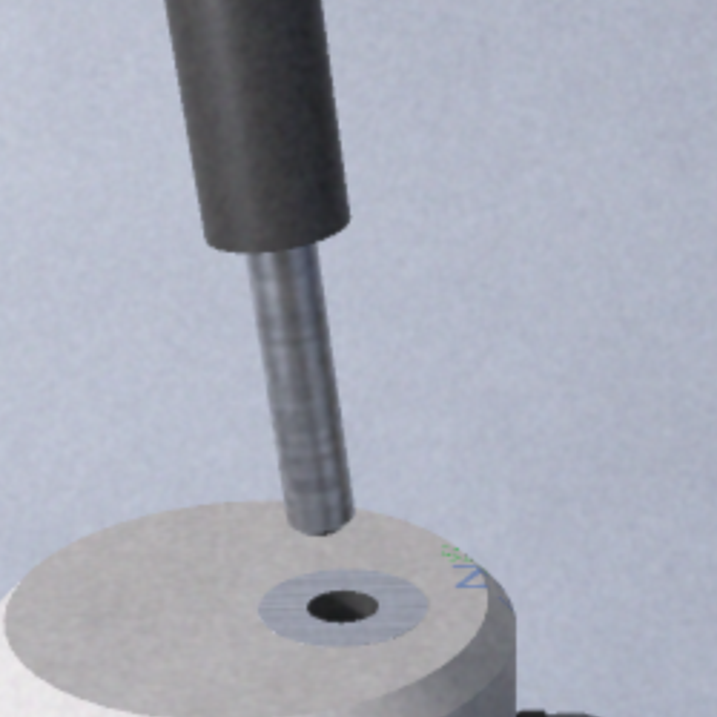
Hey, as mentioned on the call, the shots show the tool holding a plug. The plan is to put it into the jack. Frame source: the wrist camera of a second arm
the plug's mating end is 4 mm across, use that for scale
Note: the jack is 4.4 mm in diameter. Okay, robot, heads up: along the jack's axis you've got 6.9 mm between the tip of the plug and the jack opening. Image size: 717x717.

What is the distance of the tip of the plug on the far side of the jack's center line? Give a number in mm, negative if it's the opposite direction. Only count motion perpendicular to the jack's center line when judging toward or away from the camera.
-3

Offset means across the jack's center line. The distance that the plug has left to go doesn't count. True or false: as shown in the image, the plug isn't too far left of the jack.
False

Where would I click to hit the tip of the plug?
[322, 525]

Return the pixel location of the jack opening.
[342, 606]

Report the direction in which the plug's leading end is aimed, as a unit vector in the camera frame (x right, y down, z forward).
[0.13, 0.88, 0.45]

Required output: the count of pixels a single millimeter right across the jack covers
16.4

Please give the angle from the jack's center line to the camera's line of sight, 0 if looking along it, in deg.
63

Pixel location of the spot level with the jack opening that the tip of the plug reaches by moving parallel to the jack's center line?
[326, 630]

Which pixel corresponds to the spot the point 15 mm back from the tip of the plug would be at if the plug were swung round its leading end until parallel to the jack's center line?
[312, 275]
